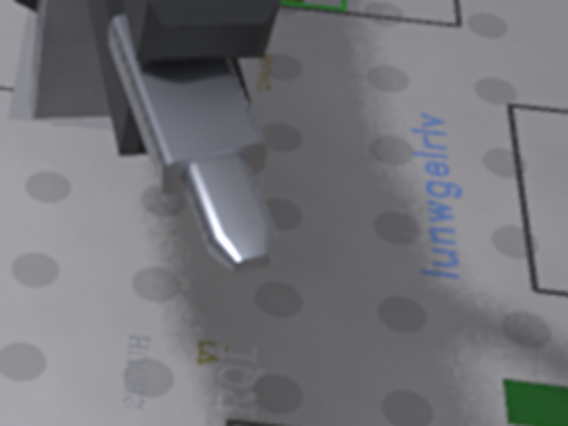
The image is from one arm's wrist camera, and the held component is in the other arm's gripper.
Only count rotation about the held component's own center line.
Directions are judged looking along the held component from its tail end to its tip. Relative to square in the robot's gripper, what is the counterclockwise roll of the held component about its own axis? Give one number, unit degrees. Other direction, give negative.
-8
